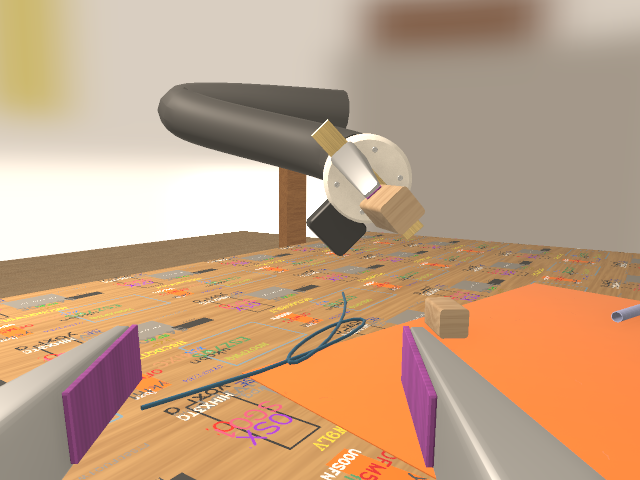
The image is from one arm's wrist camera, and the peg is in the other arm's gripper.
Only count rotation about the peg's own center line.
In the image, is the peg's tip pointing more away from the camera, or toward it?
Toward
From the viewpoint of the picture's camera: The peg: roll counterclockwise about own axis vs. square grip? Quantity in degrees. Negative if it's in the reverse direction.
-2
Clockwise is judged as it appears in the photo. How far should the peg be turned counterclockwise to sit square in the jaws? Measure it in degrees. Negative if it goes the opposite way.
2
